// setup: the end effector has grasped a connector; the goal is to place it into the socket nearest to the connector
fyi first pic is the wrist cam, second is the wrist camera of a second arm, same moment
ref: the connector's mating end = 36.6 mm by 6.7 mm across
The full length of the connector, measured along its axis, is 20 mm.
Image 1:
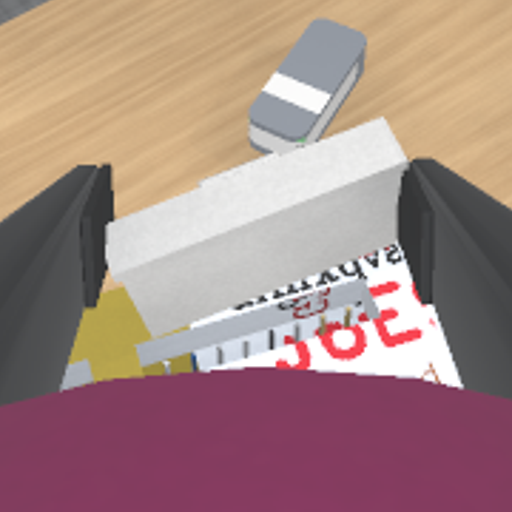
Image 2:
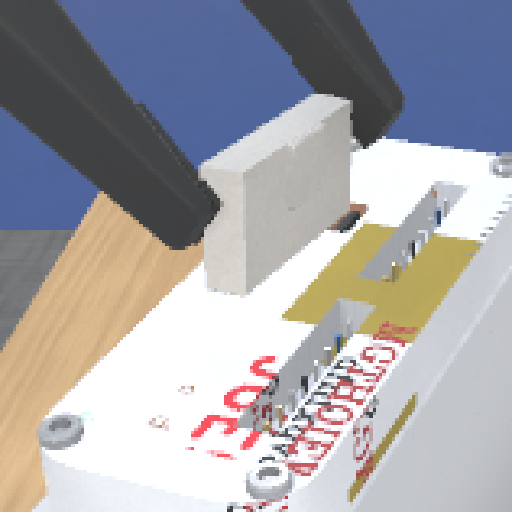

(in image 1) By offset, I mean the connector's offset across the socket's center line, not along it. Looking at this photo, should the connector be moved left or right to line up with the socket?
It should be moved left.
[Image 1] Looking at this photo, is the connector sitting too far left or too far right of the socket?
It's sitting too far right.
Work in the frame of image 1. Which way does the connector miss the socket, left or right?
right
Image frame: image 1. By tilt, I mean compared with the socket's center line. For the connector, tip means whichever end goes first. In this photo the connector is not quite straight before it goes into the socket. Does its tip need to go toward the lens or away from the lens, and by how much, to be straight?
Toward the lens, 2°
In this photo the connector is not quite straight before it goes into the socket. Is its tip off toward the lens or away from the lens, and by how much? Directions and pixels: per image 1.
Away from the lens, 2°
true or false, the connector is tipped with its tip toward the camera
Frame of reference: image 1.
false
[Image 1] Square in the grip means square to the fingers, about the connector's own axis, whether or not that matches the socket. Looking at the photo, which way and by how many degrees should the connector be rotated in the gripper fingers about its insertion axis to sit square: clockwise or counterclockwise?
clockwise, 19°
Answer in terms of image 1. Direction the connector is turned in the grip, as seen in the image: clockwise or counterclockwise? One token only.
counterclockwise
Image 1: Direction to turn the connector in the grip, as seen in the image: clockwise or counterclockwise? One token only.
clockwise
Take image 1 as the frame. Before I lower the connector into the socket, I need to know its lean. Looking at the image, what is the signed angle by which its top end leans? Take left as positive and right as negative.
8°
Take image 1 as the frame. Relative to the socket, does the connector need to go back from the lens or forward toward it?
Back from the lens, 2 mm.
